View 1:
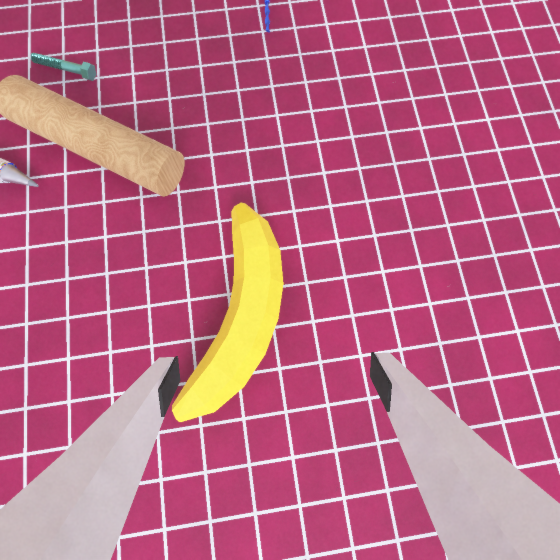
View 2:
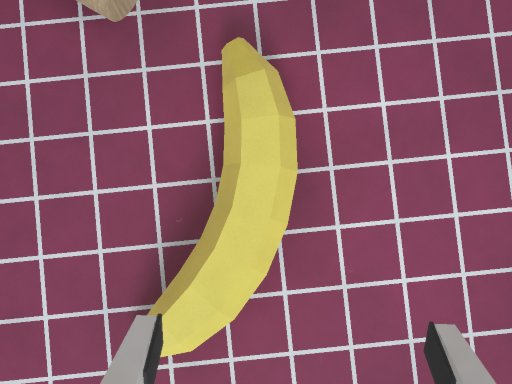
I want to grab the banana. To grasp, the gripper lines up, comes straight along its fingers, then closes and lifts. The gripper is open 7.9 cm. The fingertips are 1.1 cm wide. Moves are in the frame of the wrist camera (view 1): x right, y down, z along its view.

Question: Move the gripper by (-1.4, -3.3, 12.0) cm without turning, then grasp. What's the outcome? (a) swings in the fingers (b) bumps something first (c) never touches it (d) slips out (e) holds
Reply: e

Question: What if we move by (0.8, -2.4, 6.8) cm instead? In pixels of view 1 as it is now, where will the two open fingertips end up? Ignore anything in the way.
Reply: (223, 301) and (354, 299)

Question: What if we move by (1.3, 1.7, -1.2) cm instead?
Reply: (206, 421) and (413, 416)

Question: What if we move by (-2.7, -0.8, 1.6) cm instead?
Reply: (129, 342) and (302, 338)

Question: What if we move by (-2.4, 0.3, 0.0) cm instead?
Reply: (122, 376) and (313, 372)

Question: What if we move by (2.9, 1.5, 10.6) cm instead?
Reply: (262, 354) and (375, 351)

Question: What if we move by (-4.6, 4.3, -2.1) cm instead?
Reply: (34, 504) and (256, 497)

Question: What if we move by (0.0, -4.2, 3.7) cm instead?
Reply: (199, 269) and (352, 266)

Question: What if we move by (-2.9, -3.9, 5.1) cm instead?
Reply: (152, 275) and (295, 273)
